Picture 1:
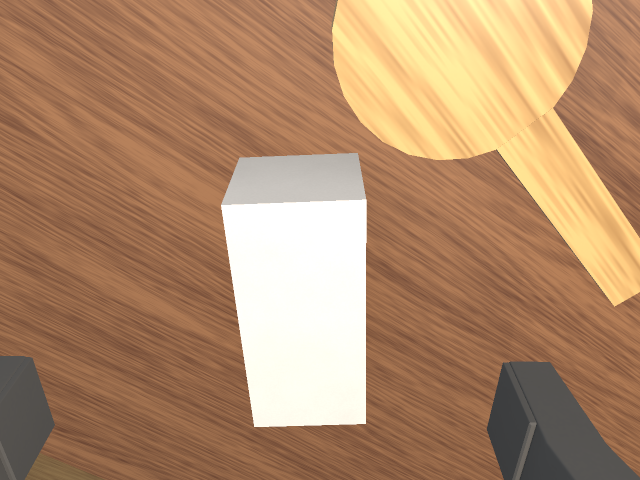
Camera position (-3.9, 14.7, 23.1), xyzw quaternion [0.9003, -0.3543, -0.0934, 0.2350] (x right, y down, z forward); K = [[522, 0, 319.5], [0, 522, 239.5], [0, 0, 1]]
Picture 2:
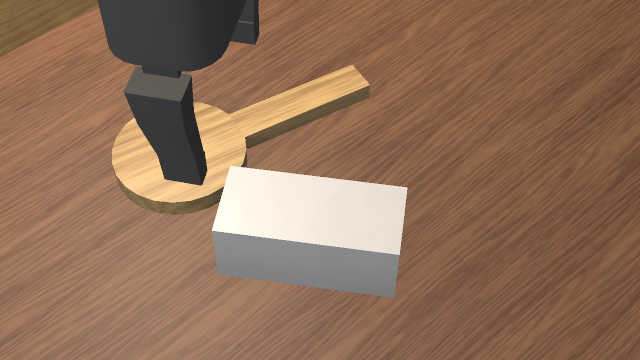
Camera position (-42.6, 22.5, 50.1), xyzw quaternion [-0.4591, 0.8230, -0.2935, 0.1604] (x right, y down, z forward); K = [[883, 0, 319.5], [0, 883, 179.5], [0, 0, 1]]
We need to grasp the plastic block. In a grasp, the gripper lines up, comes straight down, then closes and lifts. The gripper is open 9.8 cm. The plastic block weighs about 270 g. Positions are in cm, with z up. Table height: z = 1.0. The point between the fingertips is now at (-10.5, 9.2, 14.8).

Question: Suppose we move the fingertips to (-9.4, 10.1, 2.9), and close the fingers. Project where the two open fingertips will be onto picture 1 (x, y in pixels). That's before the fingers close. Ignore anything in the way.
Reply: (176, 145) and (419, 148)

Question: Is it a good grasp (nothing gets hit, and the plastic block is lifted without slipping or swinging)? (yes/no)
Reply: no

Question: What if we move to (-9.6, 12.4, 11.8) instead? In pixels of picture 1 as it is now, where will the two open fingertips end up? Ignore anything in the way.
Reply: (10, 209) and (416, 214)

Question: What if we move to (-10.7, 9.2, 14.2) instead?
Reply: (52, 376) and (478, 380)

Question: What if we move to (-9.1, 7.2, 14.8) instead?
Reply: (158, 407) and (598, 412)

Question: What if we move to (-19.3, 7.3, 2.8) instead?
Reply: (92, 319) and (293, 321)

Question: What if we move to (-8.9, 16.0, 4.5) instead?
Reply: (36, 27) and (331, 32)
